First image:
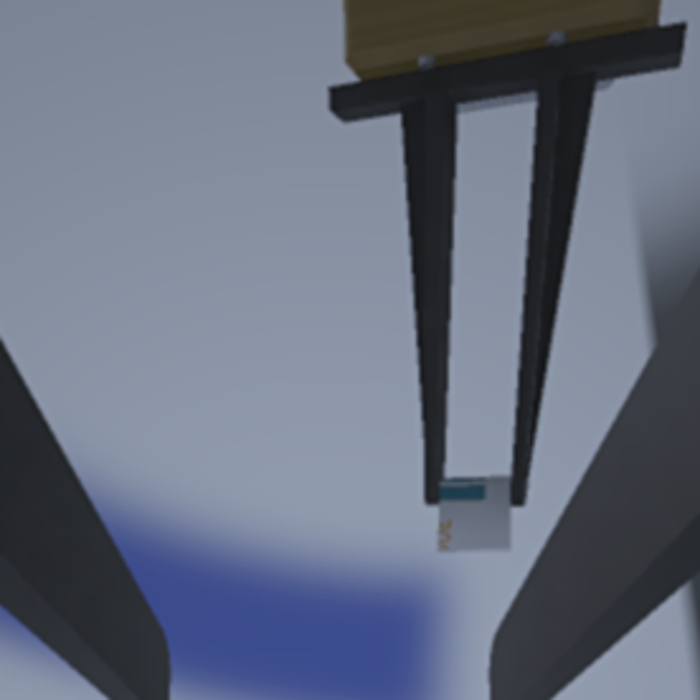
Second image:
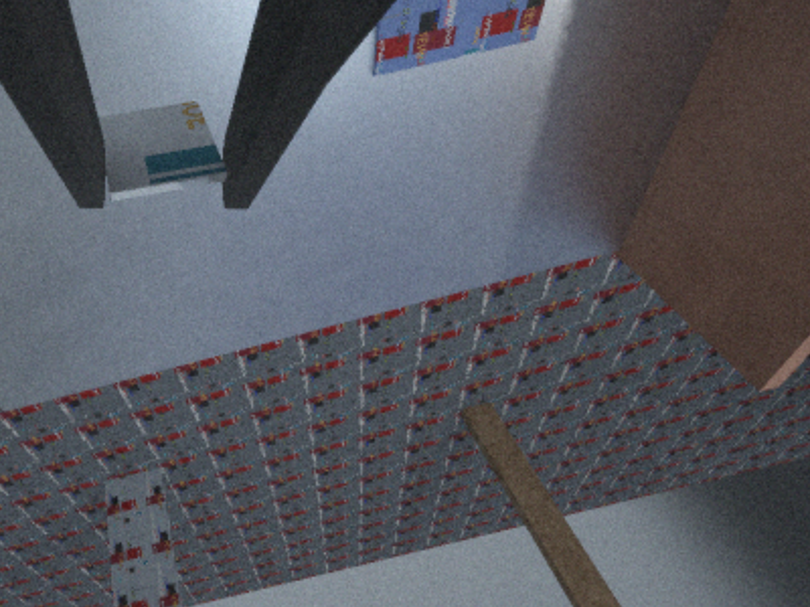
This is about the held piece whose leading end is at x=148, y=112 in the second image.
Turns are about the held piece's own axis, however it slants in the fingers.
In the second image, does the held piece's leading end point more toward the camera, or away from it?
Away
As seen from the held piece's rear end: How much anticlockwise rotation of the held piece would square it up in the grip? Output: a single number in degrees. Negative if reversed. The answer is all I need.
-6
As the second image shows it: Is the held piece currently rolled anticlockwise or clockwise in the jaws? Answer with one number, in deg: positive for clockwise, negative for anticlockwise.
-6
